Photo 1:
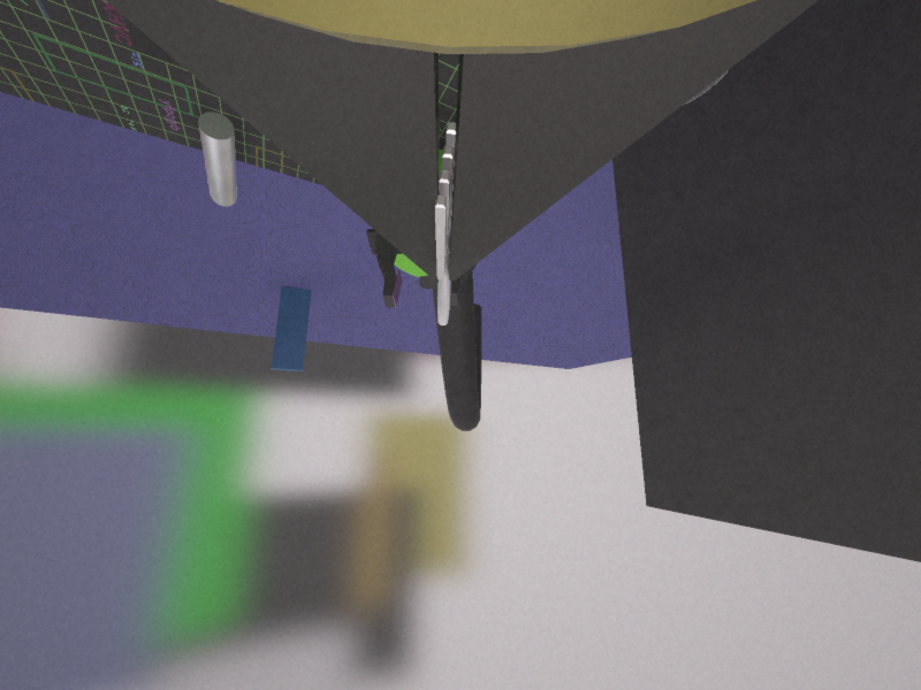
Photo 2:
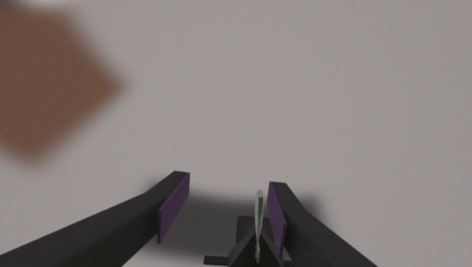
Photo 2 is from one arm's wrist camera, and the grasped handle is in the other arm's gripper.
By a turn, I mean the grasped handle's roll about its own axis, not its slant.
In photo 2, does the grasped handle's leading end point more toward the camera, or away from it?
Toward
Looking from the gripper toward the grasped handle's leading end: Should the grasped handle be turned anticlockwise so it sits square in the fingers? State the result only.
Yes
